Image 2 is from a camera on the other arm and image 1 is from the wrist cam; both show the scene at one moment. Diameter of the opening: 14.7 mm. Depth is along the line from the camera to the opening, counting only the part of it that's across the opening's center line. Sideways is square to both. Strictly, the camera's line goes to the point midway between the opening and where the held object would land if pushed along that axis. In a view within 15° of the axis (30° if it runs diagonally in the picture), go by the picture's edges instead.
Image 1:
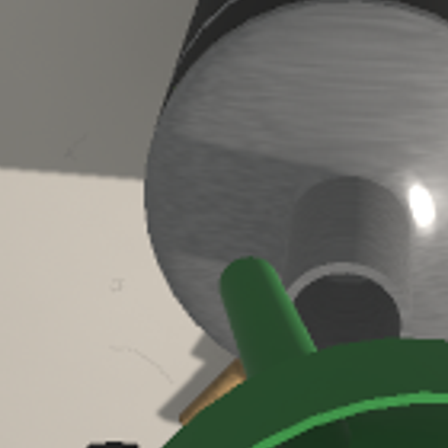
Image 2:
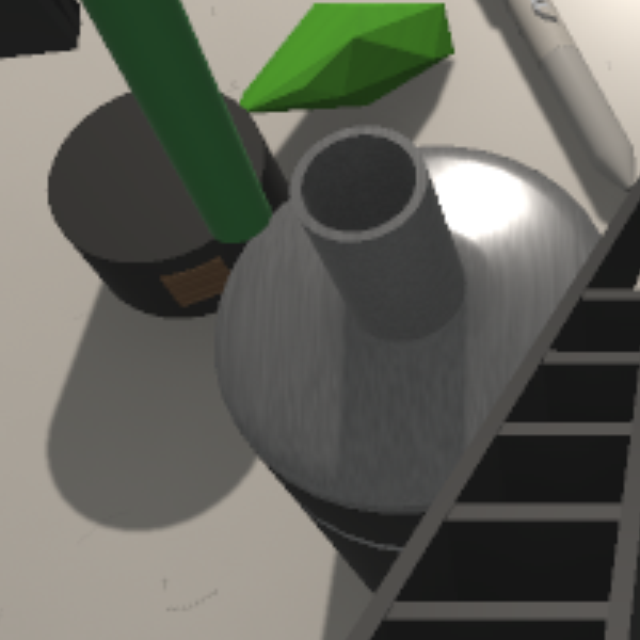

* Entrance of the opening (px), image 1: (344, 325)
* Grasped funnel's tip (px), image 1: (248, 285)
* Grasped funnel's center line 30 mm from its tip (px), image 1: (294, 393)
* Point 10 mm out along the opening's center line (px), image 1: (342, 360)
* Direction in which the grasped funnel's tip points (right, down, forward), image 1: [-0.24, -0.50, 0.83]
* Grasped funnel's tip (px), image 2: (240, 220)
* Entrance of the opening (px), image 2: (359, 182)
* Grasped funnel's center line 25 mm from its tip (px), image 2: (160, 58)
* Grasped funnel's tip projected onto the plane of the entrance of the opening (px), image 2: (270, 268)
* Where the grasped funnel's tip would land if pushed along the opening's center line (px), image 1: (255, 244)
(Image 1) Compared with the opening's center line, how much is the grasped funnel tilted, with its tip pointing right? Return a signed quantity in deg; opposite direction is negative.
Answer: -13
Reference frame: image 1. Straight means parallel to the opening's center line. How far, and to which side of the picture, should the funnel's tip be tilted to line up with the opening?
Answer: 13° to the right
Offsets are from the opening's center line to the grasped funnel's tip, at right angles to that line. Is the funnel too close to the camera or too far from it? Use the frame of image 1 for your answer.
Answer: Too close
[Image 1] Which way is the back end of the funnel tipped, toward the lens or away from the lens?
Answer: Toward the lens
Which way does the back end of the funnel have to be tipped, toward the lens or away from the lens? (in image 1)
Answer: Away from the lens
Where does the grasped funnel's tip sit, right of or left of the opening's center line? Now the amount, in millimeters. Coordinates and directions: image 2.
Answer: Left, 14.5 mm
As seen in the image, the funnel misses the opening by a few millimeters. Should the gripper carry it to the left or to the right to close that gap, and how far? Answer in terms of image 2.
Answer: To the right, 14.5 mm
